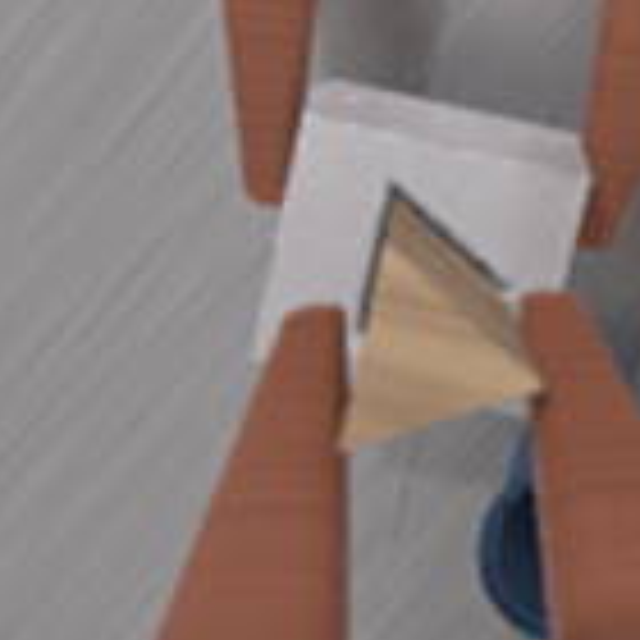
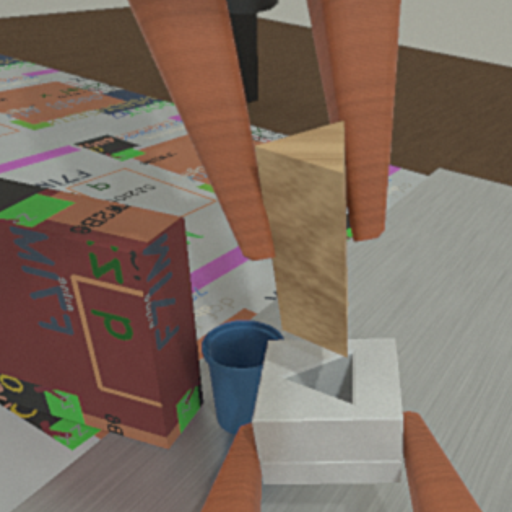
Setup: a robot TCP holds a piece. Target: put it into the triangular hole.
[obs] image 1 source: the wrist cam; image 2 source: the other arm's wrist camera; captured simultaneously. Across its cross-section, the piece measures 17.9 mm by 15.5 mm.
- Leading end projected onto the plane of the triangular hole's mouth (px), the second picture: (329, 386)
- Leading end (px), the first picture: (421, 284)
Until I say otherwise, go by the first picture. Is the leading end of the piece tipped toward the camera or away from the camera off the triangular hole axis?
Away
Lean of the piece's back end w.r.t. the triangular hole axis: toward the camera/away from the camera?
Toward
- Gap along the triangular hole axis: 0.0176 m
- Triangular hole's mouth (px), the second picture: (329, 375)
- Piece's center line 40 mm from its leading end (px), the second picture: (316, 178)
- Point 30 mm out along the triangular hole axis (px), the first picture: (410, 360)
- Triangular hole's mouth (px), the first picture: (418, 270)
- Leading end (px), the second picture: (326, 329)
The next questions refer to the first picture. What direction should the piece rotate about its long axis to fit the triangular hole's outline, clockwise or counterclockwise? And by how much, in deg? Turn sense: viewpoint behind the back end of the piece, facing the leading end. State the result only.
0°
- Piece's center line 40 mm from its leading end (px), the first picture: (422, 348)
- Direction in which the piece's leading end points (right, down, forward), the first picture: [-0.05, -0.02, 1.00]
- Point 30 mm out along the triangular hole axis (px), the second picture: (323, 274)
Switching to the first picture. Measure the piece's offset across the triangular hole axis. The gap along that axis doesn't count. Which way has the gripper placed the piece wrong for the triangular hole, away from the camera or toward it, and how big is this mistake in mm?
Toward the camera, 4.3 mm.
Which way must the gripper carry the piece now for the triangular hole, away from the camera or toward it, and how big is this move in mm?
Away from the camera, 4.3 mm.
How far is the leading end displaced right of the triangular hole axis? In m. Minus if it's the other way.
0.0005
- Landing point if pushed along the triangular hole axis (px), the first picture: (425, 237)
